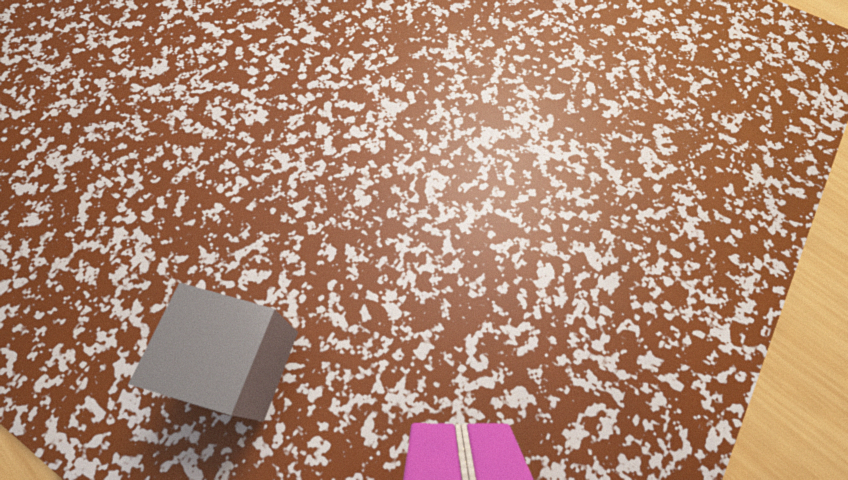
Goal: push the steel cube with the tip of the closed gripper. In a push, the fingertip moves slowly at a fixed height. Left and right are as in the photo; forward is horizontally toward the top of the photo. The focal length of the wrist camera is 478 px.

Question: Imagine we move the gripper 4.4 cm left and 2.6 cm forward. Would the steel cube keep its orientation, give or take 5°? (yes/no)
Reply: no

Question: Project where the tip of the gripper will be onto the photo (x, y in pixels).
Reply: [265, 324]
